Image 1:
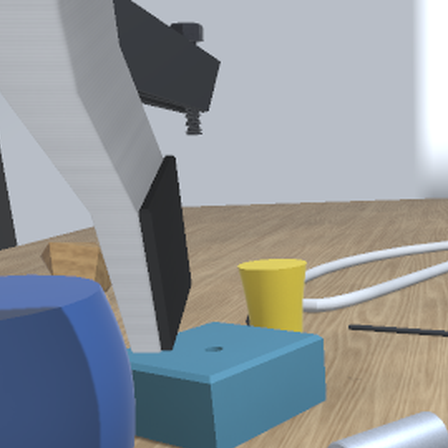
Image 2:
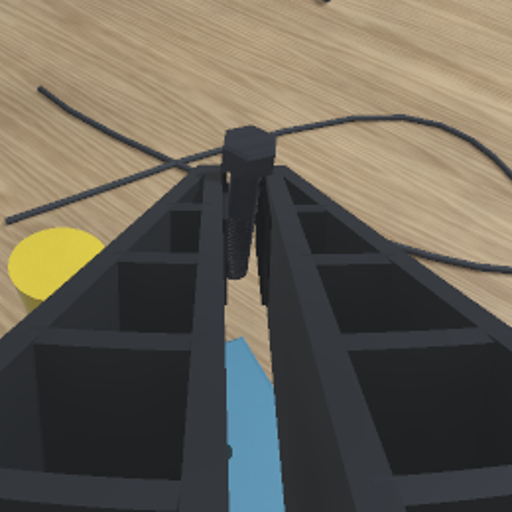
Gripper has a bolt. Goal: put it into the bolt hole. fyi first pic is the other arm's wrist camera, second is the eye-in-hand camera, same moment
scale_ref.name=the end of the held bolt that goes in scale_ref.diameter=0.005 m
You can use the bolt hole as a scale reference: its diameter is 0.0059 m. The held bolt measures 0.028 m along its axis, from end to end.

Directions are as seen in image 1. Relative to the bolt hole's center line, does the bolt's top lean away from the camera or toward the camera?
Toward

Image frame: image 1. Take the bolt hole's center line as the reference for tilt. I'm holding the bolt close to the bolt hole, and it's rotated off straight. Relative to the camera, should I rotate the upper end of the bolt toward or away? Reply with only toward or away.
away

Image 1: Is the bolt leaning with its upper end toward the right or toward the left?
Its upper end is leaning toward the right.
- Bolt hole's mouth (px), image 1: (213, 349)
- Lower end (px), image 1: (194, 134)
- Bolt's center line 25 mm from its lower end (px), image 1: (187, 37)
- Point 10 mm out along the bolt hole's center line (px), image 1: (210, 317)
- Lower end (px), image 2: (233, 270)
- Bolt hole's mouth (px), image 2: (219, 452)
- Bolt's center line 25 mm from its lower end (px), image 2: (248, 156)
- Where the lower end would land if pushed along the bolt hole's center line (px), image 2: (222, 451)
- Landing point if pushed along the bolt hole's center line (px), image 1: (215, 349)
